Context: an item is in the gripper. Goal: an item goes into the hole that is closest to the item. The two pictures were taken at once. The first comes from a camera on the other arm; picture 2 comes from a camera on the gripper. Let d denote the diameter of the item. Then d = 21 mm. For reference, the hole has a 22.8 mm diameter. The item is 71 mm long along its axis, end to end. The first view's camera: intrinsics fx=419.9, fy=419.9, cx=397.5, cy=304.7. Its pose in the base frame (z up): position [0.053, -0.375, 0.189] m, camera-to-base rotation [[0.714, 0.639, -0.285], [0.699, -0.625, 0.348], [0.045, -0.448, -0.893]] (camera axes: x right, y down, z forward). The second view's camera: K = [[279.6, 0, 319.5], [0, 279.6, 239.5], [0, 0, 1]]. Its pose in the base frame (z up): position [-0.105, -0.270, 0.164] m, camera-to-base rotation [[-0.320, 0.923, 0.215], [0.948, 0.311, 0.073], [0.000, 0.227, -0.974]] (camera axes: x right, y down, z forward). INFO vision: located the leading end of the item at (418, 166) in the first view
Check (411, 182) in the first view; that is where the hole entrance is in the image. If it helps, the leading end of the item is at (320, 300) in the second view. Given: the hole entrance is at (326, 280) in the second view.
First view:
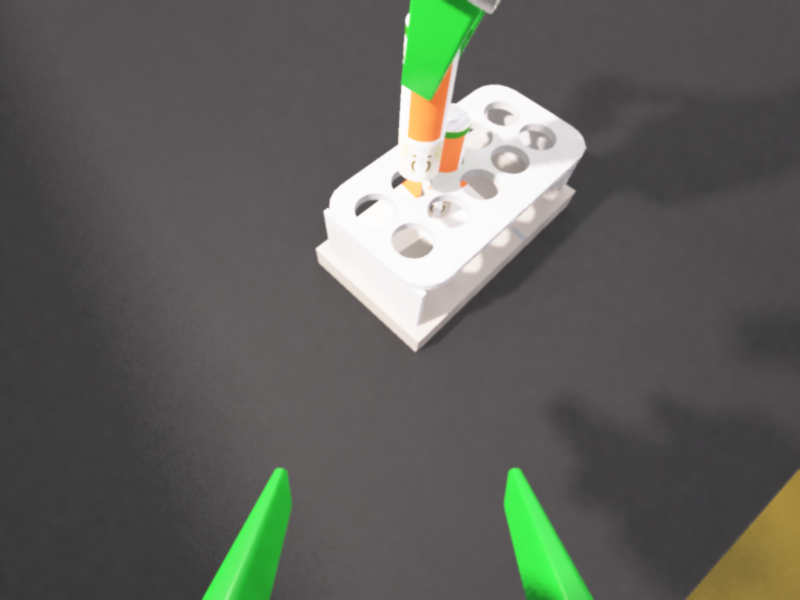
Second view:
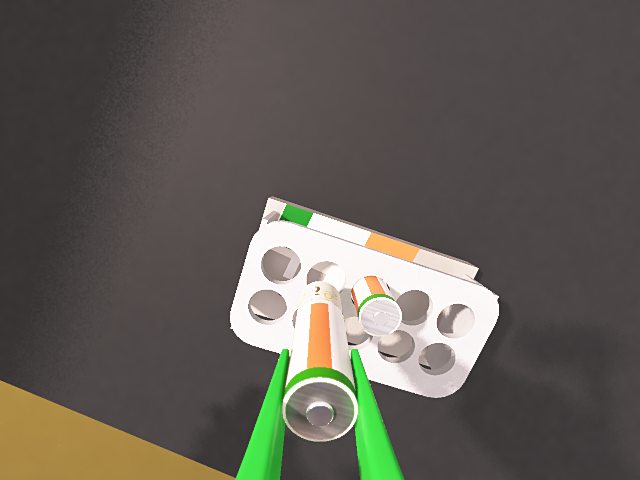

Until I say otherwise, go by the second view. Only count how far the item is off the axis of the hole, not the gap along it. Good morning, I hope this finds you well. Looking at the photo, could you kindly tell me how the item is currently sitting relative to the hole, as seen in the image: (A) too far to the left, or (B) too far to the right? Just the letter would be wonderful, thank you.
A

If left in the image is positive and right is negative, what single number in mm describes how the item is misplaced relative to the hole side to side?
+4 mm

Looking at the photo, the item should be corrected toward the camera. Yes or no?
Yes

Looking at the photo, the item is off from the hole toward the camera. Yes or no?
No

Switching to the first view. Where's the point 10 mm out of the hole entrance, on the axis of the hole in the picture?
(412, 169)

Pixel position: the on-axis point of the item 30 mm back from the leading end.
(424, 116)

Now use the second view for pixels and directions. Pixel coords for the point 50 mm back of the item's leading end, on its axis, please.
(320, 363)

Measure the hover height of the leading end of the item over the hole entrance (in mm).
17 mm

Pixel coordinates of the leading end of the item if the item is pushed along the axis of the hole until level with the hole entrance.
(320, 287)

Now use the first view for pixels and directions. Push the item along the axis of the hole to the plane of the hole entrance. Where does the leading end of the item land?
(415, 189)
